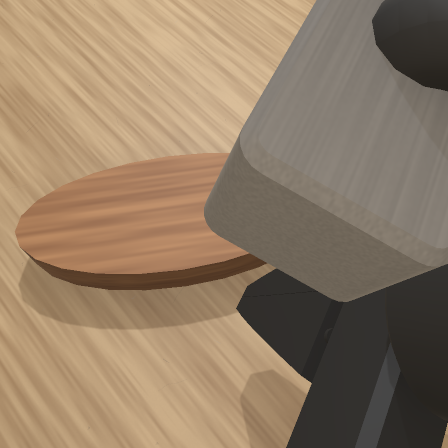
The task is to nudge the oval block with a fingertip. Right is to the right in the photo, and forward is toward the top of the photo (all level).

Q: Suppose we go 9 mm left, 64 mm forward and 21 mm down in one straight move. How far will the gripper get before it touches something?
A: About 27 mm
